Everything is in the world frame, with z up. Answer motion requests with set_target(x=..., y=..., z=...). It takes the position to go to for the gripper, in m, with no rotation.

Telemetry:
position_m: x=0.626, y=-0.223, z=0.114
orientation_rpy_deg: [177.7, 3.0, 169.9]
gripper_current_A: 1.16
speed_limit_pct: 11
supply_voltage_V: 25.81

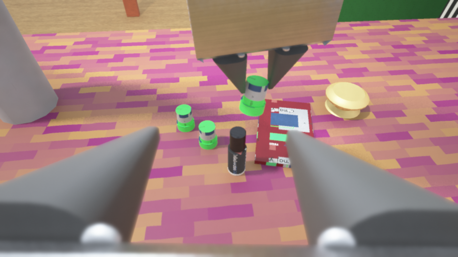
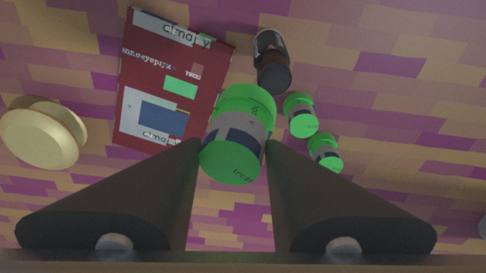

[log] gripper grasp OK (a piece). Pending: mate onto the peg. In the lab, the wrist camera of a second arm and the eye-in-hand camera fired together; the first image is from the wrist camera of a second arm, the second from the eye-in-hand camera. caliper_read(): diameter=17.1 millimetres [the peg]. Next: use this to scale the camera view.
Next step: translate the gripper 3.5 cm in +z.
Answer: set_target(x=0.626, y=-0.223, z=0.149)
